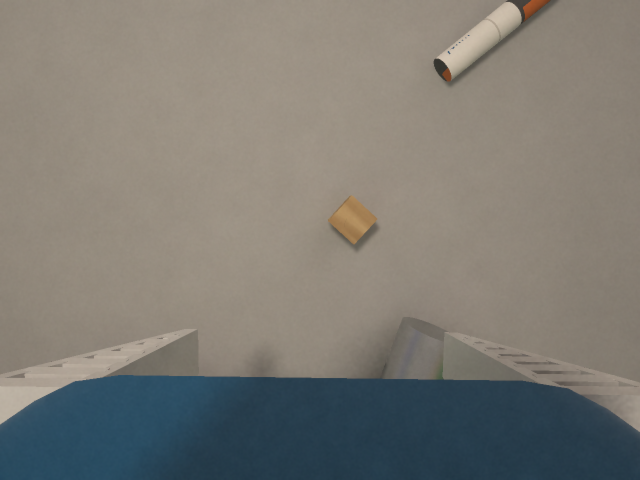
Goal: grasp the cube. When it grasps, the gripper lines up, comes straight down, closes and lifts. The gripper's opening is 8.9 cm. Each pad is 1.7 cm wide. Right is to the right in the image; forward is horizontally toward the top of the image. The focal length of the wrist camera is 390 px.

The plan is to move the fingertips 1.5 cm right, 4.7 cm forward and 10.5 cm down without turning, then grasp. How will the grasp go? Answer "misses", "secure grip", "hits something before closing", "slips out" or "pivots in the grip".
secure grip

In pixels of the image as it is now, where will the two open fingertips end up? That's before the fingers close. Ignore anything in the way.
(273, 214) and (417, 215)
